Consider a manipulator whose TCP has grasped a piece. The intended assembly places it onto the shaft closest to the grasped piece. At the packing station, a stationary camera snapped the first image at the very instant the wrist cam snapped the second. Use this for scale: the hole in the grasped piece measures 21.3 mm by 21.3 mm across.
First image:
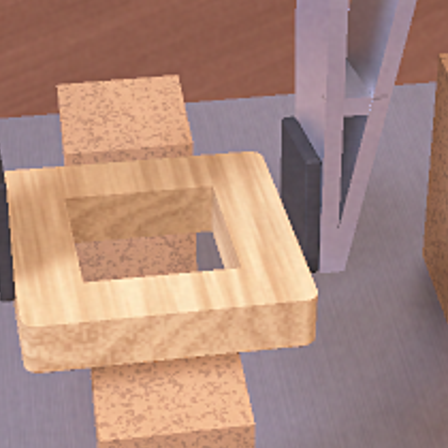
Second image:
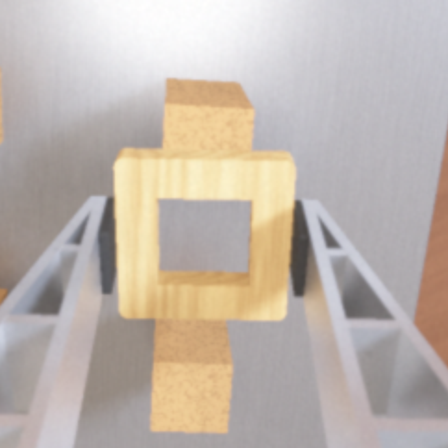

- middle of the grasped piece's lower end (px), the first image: (151, 278)
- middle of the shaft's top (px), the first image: (168, 380)
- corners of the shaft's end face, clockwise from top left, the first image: (87, 339), (232, 324), (254, 424), (99, 441)
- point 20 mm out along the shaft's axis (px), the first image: (163, 263)
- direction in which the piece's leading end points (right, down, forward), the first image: [-0.03, 0.80, 0.60]
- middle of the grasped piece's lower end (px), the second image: (204, 230)
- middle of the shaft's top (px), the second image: (207, 151)
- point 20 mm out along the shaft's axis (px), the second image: (211, 173)
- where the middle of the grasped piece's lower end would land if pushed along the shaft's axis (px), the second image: (203, 225)
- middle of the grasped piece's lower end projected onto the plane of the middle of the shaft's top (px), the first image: (152, 296)

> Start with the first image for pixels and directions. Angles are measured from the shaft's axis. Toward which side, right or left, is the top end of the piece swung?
right

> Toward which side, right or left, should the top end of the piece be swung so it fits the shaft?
left

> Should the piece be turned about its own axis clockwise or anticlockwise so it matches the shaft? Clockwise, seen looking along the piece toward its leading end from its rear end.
clockwise

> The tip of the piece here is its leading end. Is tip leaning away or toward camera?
toward

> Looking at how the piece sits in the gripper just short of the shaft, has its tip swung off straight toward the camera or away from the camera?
Its tip has swung 5° toward the camera.

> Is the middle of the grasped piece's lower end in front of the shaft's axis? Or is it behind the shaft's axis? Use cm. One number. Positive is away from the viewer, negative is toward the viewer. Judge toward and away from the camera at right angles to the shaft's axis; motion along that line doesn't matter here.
1.79

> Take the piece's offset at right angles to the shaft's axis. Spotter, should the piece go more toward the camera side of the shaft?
Yes

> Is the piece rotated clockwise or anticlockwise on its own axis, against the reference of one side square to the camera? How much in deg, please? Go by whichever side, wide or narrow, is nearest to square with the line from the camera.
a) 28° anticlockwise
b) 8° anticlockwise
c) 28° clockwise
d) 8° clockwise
b

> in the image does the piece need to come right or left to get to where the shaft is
right

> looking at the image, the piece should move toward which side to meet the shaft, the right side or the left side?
the right side
